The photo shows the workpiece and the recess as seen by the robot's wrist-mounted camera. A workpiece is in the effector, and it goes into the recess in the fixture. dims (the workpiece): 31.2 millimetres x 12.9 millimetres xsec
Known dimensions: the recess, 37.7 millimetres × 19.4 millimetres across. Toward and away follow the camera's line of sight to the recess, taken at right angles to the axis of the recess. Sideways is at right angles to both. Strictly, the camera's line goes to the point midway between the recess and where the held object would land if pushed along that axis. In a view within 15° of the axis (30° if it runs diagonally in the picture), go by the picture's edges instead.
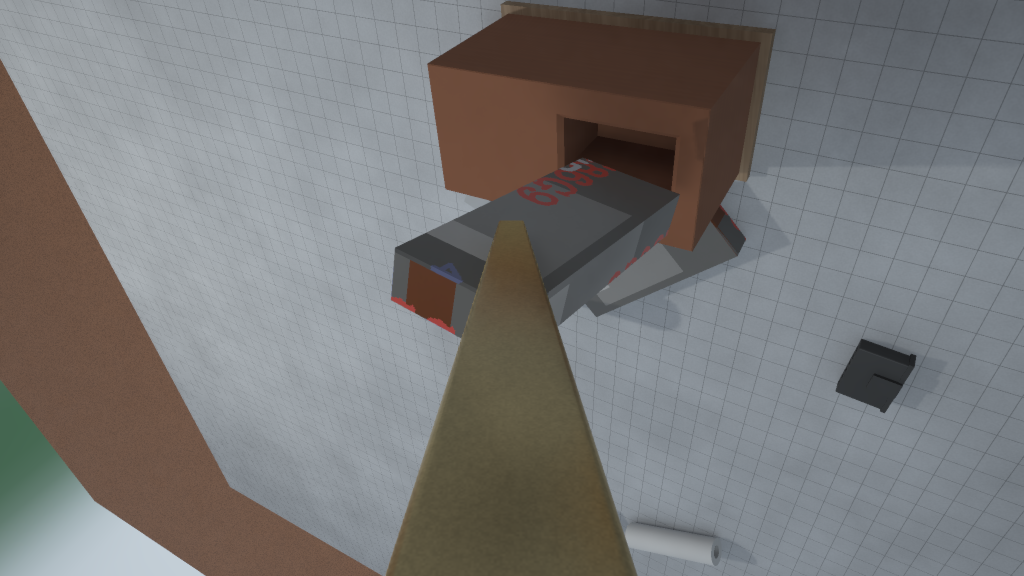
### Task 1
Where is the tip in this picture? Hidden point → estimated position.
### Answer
(625, 195)

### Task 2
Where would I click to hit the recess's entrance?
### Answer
(614, 157)

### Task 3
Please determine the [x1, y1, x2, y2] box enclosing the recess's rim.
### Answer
[561, 119, 674, 196]

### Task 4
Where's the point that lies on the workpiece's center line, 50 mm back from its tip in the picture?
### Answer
(537, 250)

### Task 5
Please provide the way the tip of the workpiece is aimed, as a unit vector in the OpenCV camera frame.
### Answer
[0.54, -0.37, 0.76]

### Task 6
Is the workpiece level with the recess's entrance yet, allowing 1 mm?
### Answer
no

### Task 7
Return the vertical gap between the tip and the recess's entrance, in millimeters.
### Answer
19.9 mm

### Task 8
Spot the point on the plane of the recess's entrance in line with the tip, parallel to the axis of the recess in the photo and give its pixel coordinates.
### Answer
(649, 164)

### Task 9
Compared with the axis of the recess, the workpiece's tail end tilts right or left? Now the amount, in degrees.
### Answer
left, 10 degrees

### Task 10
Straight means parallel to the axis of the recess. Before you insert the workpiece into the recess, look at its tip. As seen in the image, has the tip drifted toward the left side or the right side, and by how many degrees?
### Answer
The right side, 10 degrees

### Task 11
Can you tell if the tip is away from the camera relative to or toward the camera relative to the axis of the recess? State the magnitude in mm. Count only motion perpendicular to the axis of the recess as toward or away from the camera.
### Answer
toward, 6.3 mm

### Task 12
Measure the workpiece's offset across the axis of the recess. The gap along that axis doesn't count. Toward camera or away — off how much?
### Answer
6.3 mm toward the camera.

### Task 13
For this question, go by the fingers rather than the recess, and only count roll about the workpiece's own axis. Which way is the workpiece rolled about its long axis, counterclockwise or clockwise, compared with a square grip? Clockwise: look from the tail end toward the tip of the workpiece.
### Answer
clockwise

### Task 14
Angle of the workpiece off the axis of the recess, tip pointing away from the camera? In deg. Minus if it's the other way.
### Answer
10

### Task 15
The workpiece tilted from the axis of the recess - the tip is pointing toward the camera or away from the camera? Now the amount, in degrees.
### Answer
away, 10 degrees

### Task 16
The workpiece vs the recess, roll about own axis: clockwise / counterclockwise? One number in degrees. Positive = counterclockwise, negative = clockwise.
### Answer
-7
